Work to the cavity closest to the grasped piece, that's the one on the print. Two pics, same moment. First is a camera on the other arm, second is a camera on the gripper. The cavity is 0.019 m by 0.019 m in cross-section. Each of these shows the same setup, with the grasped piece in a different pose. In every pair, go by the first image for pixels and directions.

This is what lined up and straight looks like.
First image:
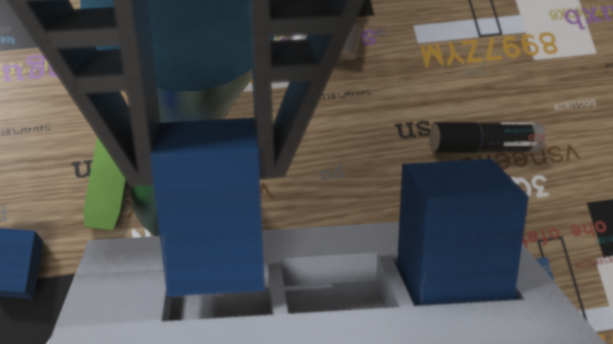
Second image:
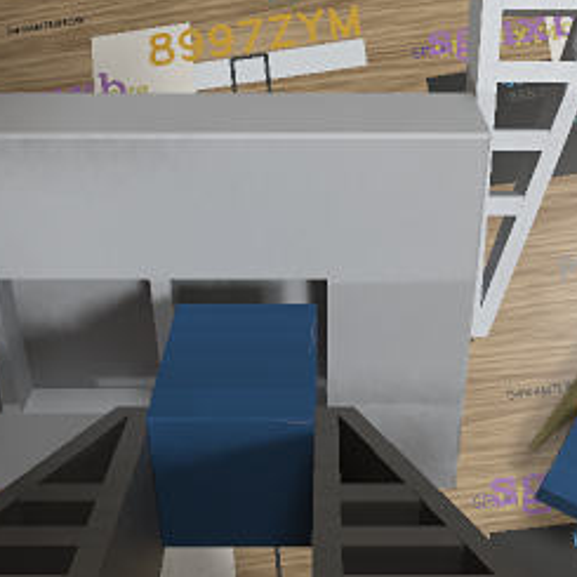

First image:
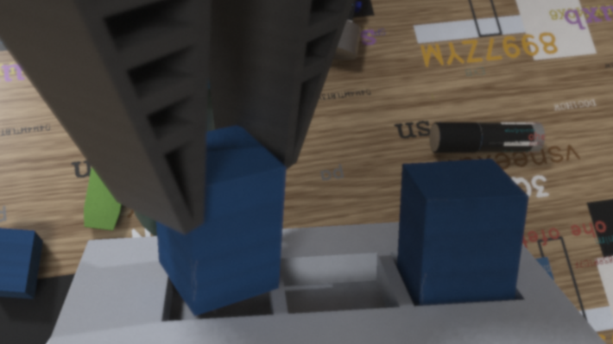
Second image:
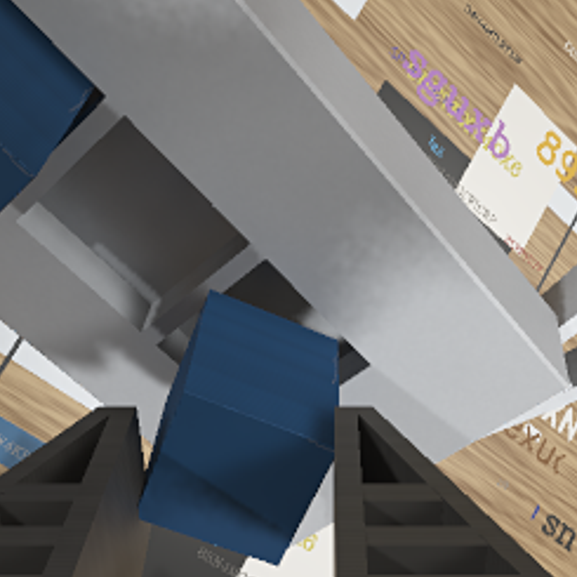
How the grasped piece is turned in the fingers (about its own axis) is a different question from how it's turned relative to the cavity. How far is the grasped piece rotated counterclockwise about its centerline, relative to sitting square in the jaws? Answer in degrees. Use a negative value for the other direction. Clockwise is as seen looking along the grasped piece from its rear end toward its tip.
-23.6
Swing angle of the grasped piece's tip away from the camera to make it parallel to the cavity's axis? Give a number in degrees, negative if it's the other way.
-8.7
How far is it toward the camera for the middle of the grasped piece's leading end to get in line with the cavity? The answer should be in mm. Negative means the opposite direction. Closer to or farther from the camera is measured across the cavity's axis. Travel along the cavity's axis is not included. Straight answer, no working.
+2.1
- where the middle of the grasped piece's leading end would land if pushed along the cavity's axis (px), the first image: [218, 282]

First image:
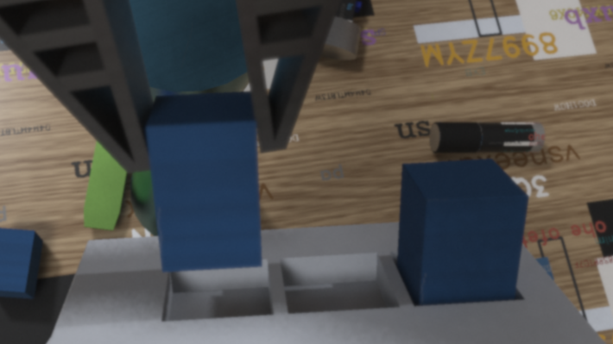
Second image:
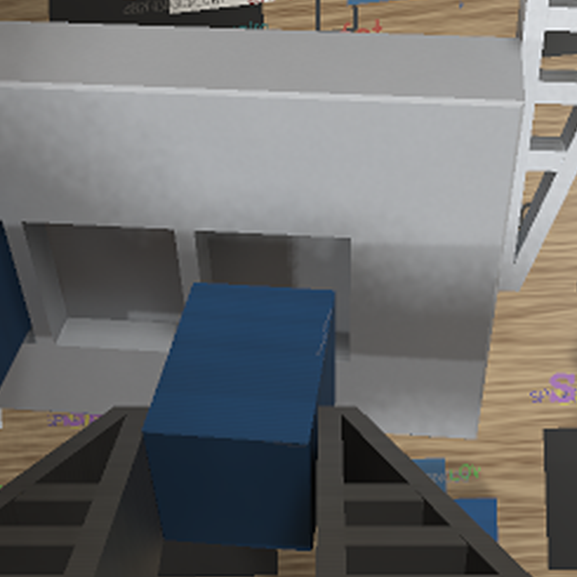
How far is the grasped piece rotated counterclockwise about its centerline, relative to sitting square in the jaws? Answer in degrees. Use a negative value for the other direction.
+0.5
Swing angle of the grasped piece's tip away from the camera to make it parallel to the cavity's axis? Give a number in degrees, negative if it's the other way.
-0.1
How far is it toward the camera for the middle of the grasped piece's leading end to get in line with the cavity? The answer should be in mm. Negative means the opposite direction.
+0.1
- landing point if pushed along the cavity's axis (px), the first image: [216, 288]
